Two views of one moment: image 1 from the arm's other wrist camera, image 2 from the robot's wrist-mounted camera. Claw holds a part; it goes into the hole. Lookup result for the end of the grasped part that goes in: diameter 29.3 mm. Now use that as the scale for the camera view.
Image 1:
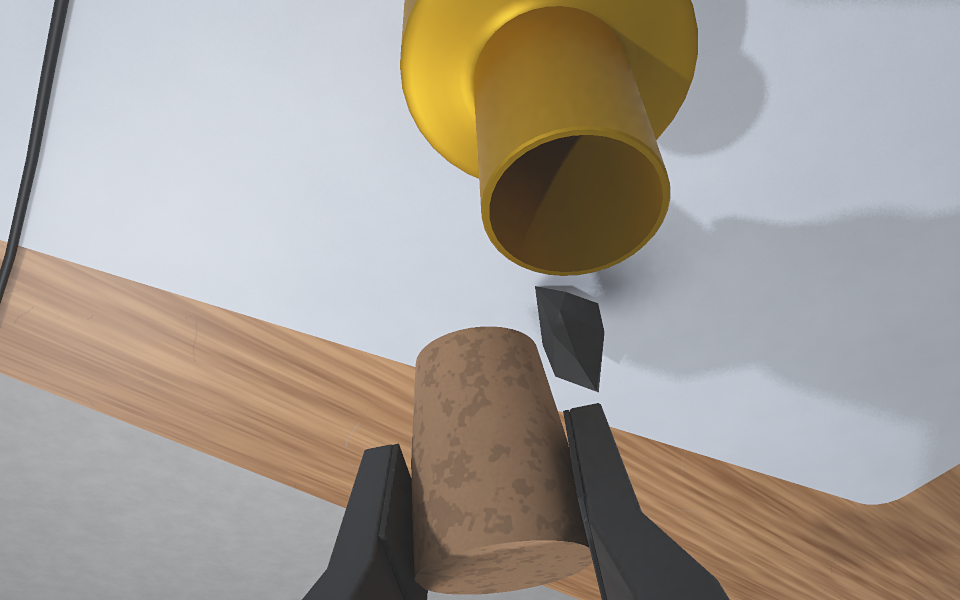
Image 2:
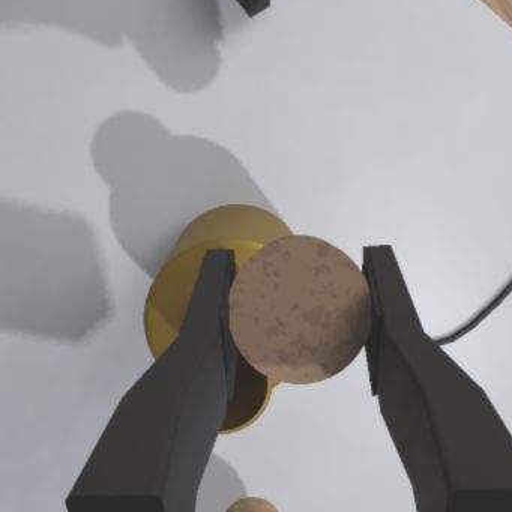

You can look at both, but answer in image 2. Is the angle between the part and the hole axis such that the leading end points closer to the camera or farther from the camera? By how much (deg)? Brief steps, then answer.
If it were straight, the part would be seen about 20° from end-on
It's seen about 8° from end-on
Its tail end leans 20 - 8 = 12° closer to the camera, so its leading end points farther from the camera
Answer: Farther, 12°
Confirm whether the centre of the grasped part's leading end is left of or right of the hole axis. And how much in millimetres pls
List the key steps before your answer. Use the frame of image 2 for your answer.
Leading end at (299, 282), hole at (217, 384)
Gap along the axis ≈ 2.6 mm
Pushed straight in, it lands at (298, 279)
Its miss has a component of 75.9 px right
Scale that way ≈ 3.44 px/mm
Offset = 75.9 / 3.44 = 22.1 mm
Answer: Right, 22.1 mm
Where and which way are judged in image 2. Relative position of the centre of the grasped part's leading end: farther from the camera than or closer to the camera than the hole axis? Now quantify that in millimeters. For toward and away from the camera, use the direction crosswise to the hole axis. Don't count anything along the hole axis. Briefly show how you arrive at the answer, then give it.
Image 2: leading end at (299, 282), hole at (217, 384)
Image 1: leading end at (477, 359), hole at (575, 208)
Let g be the gap along the axis, d the offset away from image 2's camera, and s the offset to the right in image 2
s ≈ 22.1 mm
In image 2 it looks -29.8 mm out along the axis: 0.48 g + 0.87 d - 0.11 s = -29.8
In image 1 it looks 25.4 mm out along the axis: 0.64 g - 0.77 d - 0.07 s = 25.4
Solving: g = 2.6 mm, d = -32.9 mm
Answer: Closer, 32.9 mm
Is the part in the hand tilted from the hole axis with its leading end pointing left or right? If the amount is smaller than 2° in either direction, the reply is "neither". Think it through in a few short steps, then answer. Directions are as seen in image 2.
Leading end at (299, 282)
30 mm back along its center line: (299, 300)
If it were straight, that would be at (305, 325)
The difference has a component of 7.1 px left
At about 4.28 px/mm, that's 7.1 / 4.28 = 1.7 mm
Its tail end leans asin(1.7 / 30) = 3° that way, so its leading end points right
Answer: Right
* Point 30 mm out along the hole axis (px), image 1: (601, 340)
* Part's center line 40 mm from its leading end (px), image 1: (504, 560)
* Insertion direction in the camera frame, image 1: [-0.04, -0.71, 0.70]
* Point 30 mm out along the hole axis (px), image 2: (207, 447)
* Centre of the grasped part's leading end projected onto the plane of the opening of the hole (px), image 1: (476, 349)
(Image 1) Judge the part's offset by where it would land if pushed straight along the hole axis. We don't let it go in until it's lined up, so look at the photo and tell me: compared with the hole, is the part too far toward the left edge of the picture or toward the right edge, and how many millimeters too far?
Toward the left edge, 21.0 mm
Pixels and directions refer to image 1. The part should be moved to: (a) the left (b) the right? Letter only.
b
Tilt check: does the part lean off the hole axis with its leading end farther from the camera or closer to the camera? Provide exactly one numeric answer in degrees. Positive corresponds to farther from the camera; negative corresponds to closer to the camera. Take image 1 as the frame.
-11
